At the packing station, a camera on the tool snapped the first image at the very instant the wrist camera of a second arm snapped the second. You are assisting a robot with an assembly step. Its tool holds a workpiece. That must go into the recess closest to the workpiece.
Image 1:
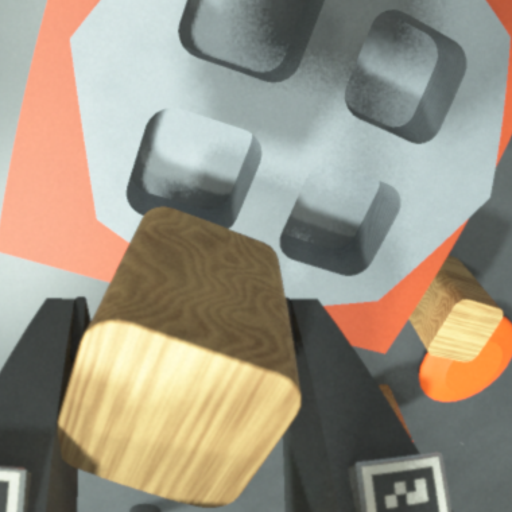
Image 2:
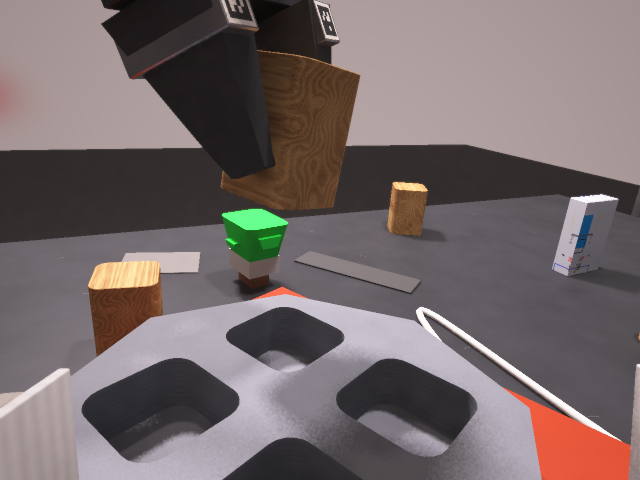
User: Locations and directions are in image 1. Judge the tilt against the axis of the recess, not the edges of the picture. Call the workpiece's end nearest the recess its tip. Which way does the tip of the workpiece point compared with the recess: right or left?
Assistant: Right

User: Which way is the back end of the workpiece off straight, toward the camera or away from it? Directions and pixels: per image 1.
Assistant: Toward the camera, by 6°.

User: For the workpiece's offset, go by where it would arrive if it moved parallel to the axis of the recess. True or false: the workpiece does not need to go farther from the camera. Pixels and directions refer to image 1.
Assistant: True

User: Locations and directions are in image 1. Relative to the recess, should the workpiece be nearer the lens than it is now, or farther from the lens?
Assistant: Nearer

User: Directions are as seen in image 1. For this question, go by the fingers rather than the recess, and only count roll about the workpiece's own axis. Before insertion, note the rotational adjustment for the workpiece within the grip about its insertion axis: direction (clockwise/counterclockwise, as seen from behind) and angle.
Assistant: Counterclockwise, 18°

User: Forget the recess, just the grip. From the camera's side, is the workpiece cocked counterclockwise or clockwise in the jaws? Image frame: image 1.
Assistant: clockwise

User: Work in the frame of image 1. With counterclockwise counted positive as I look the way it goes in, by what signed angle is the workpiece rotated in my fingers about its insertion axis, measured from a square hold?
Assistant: -18°

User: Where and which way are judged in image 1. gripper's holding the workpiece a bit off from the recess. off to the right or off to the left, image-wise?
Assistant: to the left

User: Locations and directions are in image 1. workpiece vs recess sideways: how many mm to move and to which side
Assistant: 3 mm, right
